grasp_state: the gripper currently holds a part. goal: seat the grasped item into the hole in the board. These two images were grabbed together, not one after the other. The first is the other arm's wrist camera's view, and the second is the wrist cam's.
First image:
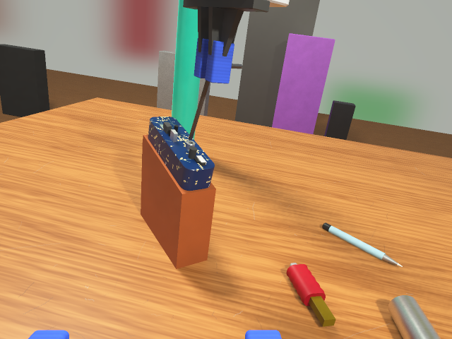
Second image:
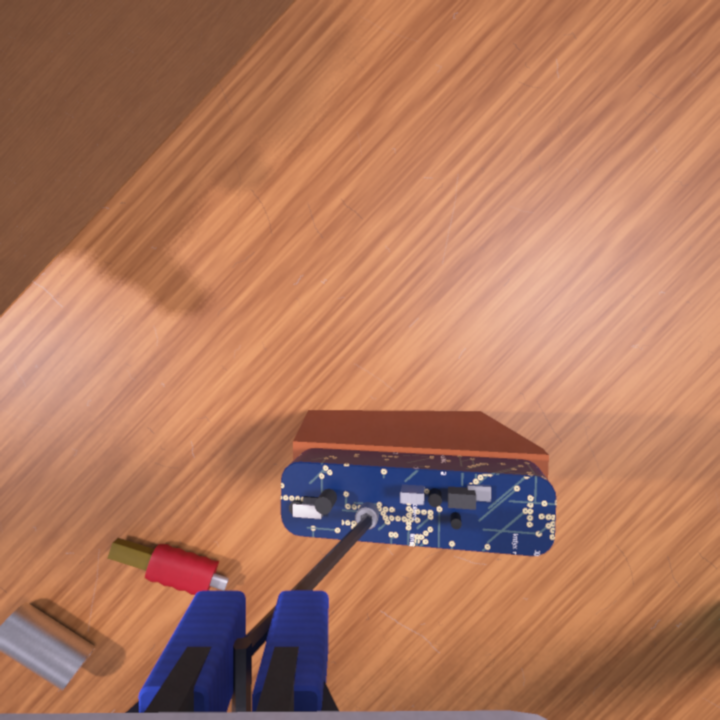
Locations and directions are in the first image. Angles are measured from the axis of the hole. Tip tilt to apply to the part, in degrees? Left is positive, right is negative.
-5°
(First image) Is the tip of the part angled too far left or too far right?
Too far left
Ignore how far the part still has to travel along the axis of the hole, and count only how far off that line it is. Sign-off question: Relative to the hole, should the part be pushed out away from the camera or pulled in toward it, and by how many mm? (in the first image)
In toward the camera, 0.6 mm
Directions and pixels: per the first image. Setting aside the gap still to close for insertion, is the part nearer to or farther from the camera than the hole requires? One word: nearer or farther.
farther
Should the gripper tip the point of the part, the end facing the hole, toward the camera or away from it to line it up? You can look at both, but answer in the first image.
Toward the camera
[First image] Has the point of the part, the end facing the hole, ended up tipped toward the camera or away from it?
Away from it
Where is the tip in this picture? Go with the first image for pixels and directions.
(190, 139)
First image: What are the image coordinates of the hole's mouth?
(190, 142)
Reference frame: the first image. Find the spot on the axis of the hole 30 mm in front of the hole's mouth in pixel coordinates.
(196, 110)
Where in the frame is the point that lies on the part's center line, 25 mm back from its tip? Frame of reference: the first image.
(197, 115)
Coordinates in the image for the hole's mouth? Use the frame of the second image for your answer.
(366, 519)
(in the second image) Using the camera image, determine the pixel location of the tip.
(367, 521)
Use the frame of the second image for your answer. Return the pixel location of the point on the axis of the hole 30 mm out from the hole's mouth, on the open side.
(349, 562)
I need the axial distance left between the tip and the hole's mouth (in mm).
2.9
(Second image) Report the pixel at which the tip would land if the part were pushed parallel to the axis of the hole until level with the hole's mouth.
(369, 517)
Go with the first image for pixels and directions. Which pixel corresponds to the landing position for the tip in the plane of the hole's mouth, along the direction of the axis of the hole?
(189, 141)
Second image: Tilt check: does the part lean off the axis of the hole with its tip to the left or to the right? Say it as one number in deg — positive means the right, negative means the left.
12
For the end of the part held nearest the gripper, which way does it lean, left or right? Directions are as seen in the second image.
left
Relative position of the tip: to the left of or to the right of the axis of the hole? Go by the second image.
right
